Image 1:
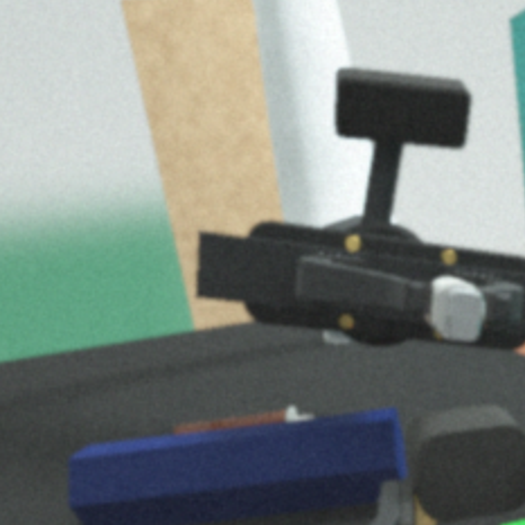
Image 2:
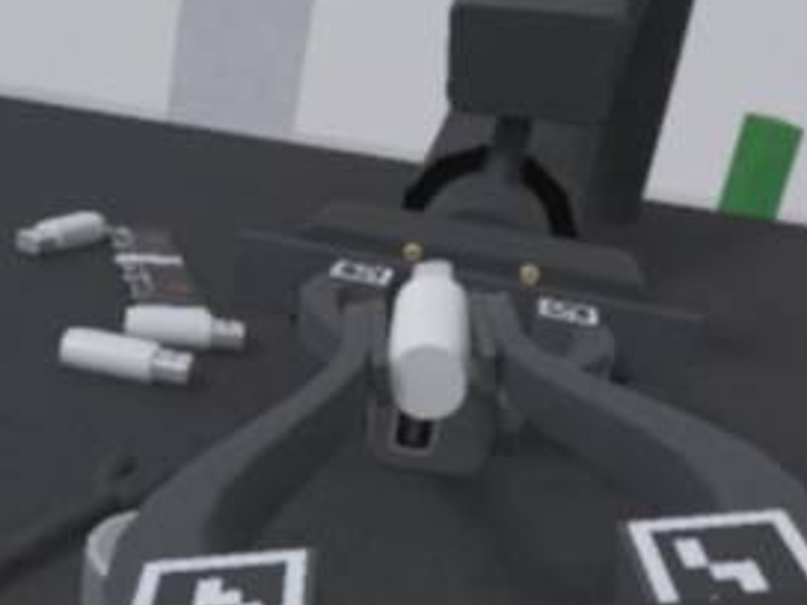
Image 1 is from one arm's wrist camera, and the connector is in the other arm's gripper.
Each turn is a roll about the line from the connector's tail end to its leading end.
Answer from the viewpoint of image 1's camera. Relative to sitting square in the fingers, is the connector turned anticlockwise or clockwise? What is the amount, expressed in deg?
0 degrees
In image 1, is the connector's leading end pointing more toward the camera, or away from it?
Toward
